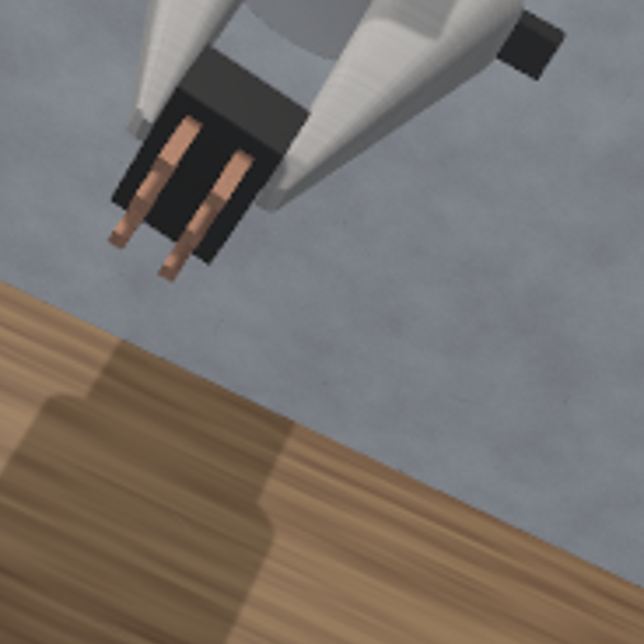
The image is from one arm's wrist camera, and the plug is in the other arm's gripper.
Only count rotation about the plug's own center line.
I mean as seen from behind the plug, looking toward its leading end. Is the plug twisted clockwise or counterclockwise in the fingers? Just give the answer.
Counterclockwise
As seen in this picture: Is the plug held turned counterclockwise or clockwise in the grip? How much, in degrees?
Clockwise, 5°
